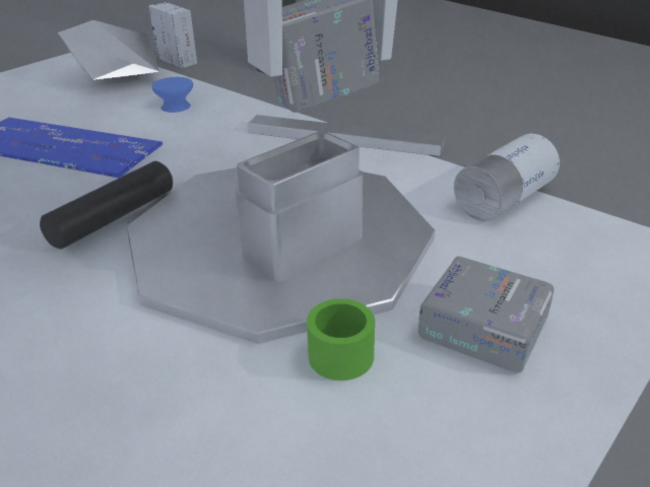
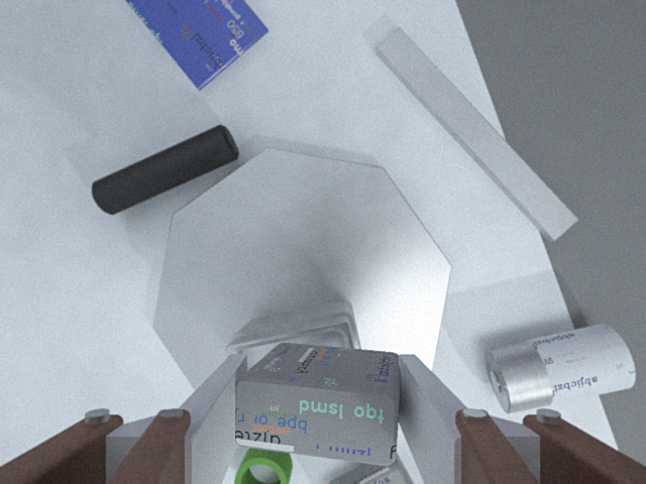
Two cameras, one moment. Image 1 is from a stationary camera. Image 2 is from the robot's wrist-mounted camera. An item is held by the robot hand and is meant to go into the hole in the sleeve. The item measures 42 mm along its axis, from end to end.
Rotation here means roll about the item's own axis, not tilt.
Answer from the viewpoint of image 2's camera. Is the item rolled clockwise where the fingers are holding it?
Yes
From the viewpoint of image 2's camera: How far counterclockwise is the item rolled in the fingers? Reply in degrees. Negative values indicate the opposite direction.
-2
